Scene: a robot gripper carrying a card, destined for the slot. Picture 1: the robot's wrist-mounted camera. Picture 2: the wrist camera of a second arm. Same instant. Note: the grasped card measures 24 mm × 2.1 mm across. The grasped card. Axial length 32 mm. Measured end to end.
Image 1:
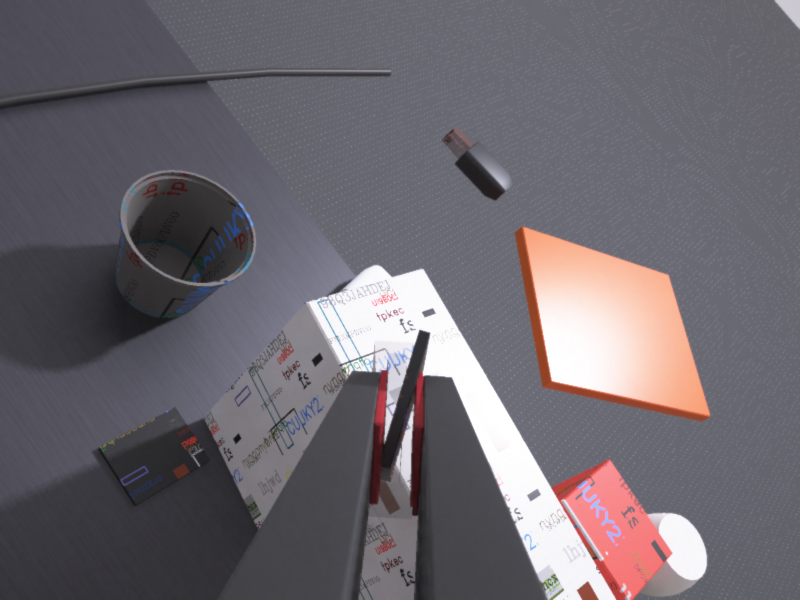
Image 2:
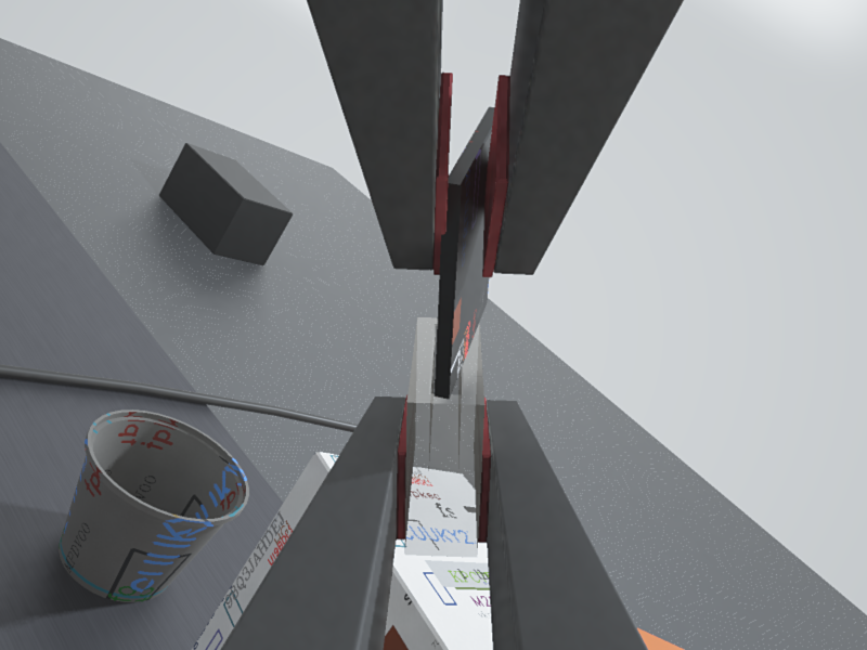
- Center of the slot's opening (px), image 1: (393, 408)
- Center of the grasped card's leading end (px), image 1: (402, 423)
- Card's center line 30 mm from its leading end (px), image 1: (404, 399)
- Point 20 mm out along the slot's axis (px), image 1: (393, 366)
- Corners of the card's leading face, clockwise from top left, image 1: (414, 367), (423, 370), (390, 482), (380, 479)
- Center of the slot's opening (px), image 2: (447, 356)
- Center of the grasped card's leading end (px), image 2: (462, 347)
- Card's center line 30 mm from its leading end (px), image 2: (475, 157)
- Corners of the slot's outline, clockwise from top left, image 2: (435, 324), (461, 325), (461, 394), (430, 393)
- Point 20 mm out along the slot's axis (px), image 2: (451, 228)
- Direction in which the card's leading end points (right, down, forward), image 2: [-0.03, 0.81, 0.59]
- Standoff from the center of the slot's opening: 3.6 mm
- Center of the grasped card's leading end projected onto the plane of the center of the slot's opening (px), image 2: (461, 369)
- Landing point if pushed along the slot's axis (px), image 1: (402, 430)

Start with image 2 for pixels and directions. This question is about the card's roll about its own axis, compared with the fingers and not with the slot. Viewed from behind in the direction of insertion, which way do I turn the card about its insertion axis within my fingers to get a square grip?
Anticlockwise

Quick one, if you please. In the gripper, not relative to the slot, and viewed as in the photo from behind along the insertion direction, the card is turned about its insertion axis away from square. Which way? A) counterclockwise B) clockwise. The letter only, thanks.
B

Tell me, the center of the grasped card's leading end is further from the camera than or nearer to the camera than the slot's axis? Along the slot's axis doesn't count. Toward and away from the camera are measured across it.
Nearer

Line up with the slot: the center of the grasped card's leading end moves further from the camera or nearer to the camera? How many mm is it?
Further, 4.8 mm

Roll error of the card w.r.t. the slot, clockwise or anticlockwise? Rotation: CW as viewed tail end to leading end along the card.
Clockwise

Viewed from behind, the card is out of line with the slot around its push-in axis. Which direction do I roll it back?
Counterclockwise

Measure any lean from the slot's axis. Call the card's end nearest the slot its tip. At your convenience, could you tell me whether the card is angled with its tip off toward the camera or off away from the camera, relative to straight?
Away

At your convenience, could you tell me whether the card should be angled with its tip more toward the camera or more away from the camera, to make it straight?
Toward

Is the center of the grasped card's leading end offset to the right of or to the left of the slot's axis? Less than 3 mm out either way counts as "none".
none
